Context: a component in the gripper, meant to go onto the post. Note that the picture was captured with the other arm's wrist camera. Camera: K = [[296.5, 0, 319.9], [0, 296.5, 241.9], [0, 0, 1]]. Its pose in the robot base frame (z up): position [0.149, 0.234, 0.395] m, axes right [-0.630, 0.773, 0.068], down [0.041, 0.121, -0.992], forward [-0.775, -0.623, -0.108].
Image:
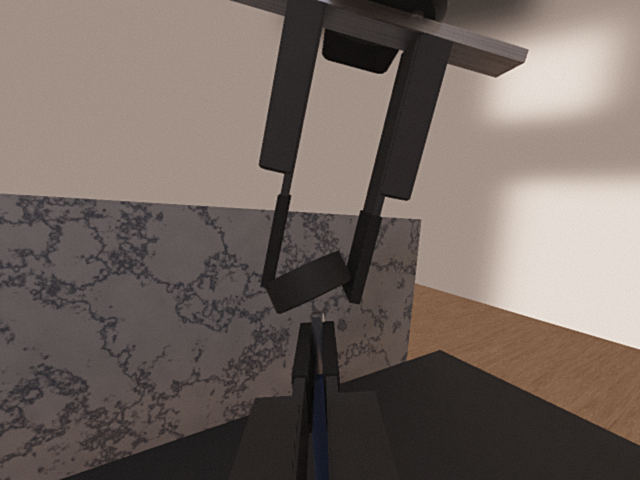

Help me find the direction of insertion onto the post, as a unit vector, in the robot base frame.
[-0.06, 0.12, -0.99]
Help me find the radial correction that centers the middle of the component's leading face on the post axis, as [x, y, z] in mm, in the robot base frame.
[-0.2, 0.1, 0.0]
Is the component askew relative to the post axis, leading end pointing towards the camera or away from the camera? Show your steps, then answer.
If it were straight, the component would be seen about 75° from end-on
It's seen about 88° from end-on
Its rear end leans 88 - 75 = 13° away from the camera, so its leading end points towards the camera
Answer: towards
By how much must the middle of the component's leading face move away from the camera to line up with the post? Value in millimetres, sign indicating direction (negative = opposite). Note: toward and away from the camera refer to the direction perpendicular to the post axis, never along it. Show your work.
Leading end at (315, 296), post at (316, 312)
Gap along the axis ≈ 8.3 mm
Pushed straight on, it lands at (316, 313)
Its miss has a component of 0.0 px towards the camera
Scale that way ≈ 0.64 px/mm
Offset = 0.0 / 0.64 = 0.0 mm
Answer: 0.0
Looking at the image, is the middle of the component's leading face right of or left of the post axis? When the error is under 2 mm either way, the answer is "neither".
neither
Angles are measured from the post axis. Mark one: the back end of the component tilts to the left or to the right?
left
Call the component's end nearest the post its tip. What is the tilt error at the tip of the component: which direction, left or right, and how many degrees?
Right, 21°
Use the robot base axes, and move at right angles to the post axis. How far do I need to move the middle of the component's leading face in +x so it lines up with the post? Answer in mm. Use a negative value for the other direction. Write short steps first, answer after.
Move right ≈ 0.2 mm, along [-0.65, 0.74, 0.13]
Move away from the camera ≈ 0.1 mm, along [-0.75, -0.66, -0.03]
x: 0.2 × -0.65 + 0.1 × -0.75 = -0.2 mm
Answer: -0.2
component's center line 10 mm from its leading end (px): (306, 277)
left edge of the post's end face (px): (311, 313)
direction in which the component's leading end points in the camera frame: [0.43, 0.90, -0.11]
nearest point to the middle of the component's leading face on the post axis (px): (315, 296)
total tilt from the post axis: 24°
